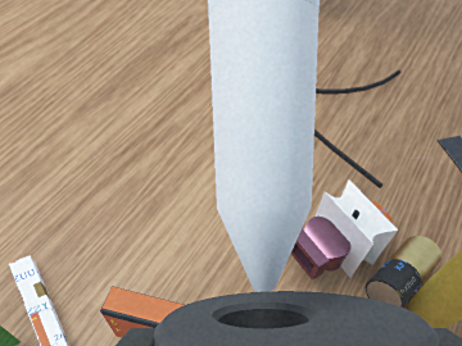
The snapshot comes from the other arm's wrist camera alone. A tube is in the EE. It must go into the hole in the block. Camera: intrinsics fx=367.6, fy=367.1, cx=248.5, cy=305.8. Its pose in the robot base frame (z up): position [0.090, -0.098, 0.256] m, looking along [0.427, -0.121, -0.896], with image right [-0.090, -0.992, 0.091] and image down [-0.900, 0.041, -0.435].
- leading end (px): [264, 288]
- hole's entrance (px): [263, 313]
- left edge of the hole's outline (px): [218, 313]
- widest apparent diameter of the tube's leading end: 22 px
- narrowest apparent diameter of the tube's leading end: 6 px
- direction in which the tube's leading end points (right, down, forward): [0.01, 0.95, 0.32]
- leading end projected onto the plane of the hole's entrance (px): [264, 313]
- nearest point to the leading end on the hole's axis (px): [263, 288]
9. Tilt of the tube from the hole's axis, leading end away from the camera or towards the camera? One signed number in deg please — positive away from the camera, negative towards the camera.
5
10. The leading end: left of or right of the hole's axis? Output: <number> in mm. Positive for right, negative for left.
0.2
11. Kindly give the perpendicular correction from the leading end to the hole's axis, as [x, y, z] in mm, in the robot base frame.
[0.2, 0.1, -0.2]
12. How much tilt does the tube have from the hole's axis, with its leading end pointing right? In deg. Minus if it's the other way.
0
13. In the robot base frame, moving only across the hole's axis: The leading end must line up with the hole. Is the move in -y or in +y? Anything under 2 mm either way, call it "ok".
ok
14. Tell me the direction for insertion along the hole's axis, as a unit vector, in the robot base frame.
[-0.78, 0.00, -0.63]
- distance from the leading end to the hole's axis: 0.3 mm
